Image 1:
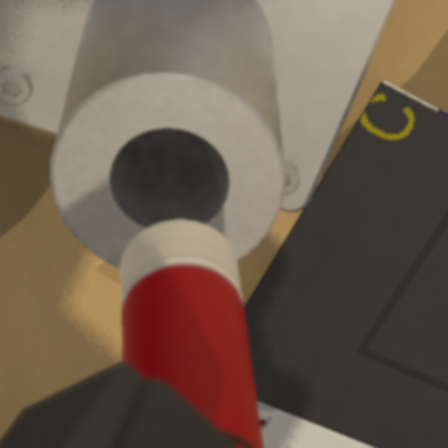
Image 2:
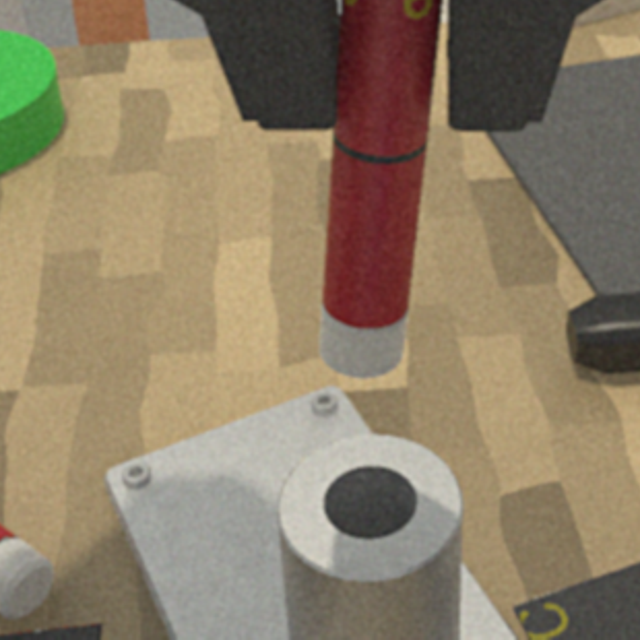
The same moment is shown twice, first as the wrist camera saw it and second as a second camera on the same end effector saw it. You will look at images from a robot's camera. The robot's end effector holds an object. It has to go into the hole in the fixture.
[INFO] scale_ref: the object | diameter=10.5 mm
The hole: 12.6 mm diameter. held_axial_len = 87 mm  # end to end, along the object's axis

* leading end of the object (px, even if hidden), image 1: (179, 263)
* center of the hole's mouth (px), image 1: (170, 181)
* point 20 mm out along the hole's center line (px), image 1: (164, 267)
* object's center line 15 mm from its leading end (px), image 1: (186, 355)
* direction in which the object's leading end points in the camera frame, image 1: [-0.27, -0.54, 0.80]
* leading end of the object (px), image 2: (360, 354)
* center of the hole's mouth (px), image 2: (370, 501)
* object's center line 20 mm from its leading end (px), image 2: (372, 224)
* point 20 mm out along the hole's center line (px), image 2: (366, 389)
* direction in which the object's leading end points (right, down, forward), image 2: [-0.09, 0.84, 0.53]
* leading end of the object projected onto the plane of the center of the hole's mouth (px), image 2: (365, 485)
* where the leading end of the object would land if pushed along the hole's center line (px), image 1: (184, 162)
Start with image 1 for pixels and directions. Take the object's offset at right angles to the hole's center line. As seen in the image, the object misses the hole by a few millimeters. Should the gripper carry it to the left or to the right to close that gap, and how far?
To the left, 1.3 mm
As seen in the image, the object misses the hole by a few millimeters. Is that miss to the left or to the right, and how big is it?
To the right, 1.3 mm
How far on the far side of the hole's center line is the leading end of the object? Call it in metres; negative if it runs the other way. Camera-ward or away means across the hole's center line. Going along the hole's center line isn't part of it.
-0.0024
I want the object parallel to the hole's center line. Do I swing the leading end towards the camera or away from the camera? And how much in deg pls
4 degrees away
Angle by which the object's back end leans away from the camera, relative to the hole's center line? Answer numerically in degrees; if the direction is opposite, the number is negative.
+4
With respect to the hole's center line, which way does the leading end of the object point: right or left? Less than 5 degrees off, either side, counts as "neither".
neither
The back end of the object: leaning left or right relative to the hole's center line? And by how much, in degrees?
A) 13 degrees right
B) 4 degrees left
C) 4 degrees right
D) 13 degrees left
C
